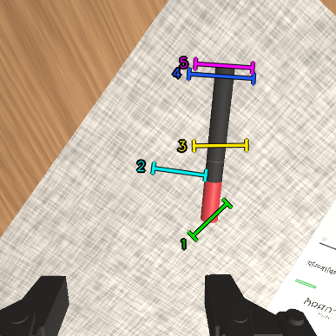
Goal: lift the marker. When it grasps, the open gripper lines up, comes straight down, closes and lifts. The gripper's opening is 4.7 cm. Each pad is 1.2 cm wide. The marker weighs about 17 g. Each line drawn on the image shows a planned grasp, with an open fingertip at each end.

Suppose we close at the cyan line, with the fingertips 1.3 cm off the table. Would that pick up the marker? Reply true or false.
false
